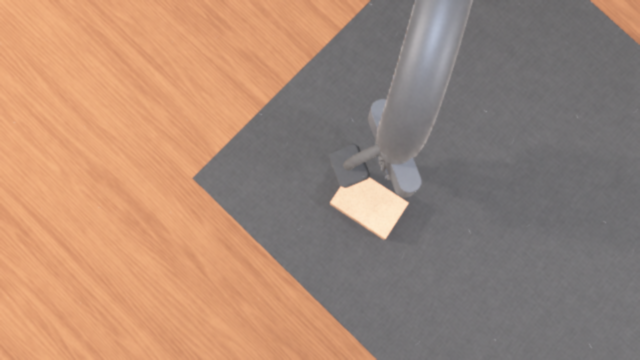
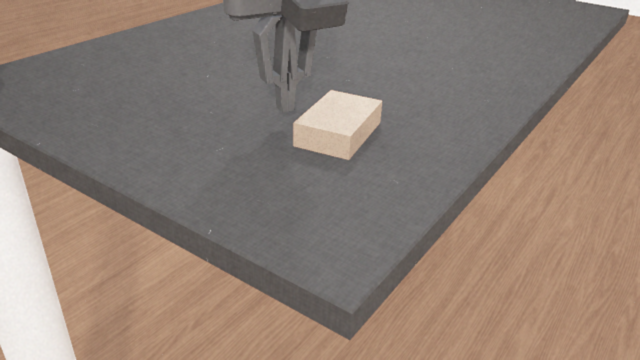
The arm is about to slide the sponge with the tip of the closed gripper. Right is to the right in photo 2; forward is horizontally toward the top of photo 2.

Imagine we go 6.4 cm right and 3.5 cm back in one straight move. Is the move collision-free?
No.
